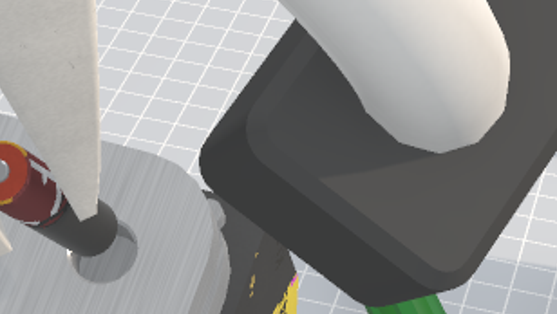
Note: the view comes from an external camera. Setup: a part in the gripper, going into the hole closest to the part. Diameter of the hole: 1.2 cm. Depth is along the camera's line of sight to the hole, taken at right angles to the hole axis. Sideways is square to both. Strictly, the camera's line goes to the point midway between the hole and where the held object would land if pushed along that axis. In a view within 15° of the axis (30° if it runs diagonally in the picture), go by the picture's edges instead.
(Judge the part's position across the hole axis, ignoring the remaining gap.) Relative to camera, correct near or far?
Near
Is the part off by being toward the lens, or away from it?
Away from the lens, 1.2 mm.
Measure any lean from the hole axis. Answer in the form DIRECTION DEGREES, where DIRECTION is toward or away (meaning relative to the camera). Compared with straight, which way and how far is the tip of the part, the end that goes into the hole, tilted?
away 6
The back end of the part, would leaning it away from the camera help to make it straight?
Yes
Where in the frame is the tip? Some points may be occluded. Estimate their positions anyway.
(90, 228)
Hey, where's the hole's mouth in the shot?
(102, 250)
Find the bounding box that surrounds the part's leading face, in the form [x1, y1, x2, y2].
[63, 201, 117, 256]
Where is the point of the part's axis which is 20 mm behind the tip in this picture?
(51, 204)
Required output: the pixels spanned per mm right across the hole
5.5
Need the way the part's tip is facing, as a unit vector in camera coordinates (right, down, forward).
[0.27, 0.29, 0.92]
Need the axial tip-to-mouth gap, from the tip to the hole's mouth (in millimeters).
7.7
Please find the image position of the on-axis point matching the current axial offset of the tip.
(92, 234)
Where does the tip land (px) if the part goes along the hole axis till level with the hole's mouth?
(99, 245)
